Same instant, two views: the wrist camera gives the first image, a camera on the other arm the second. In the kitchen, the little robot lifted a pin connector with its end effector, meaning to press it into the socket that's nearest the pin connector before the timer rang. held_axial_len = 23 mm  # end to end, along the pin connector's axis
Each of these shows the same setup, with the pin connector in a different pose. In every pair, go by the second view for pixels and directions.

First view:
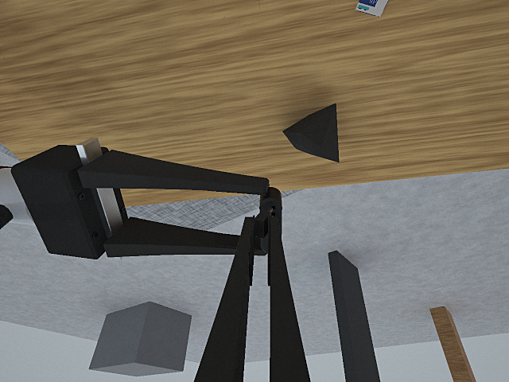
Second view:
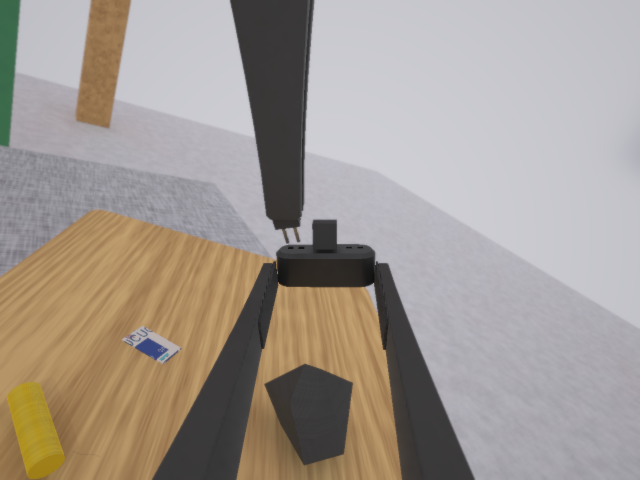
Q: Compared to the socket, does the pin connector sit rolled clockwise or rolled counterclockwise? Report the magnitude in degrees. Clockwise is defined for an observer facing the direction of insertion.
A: 0°
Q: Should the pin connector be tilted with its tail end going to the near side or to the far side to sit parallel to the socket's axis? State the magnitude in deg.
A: 18° to the far side
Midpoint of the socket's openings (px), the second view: (296, 247)
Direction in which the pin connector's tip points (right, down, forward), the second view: [0.17, 0.76, 0.63]

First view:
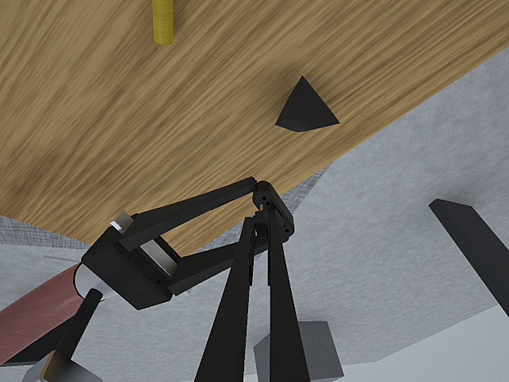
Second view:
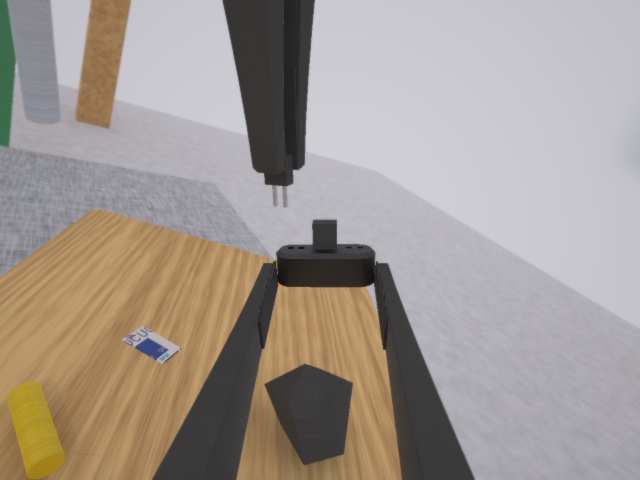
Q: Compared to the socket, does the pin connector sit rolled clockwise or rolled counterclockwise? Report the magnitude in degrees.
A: 20° clockwise
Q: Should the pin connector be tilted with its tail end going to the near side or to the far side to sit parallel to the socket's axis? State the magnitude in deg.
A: 0°
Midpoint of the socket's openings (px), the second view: (296, 247)
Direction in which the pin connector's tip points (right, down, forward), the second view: [0.01, 0.93, 0.36]

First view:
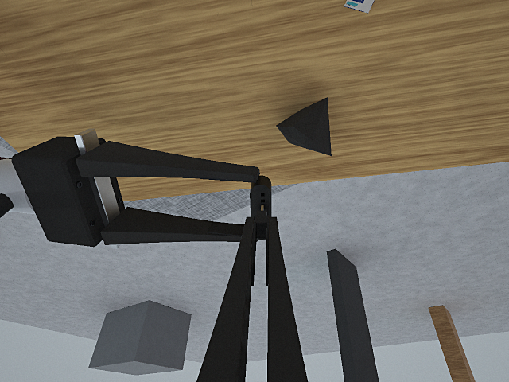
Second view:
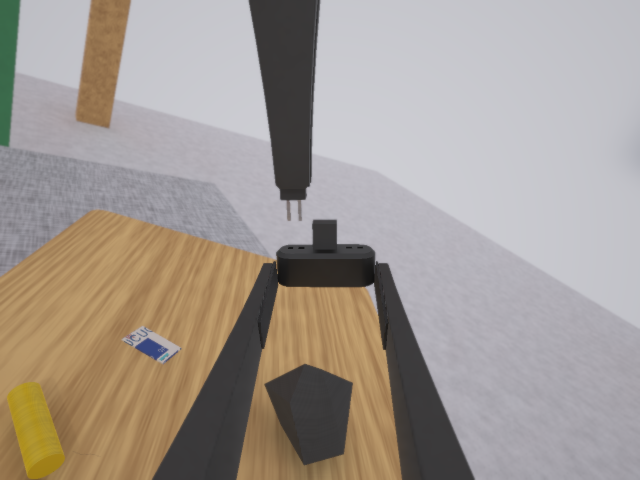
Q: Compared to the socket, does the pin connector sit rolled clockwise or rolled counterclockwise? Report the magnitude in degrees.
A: 0°
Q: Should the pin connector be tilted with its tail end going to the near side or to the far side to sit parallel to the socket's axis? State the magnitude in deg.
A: 0°
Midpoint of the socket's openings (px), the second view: (296, 247)
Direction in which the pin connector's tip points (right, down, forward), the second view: [0.01, 0.93, 0.36]
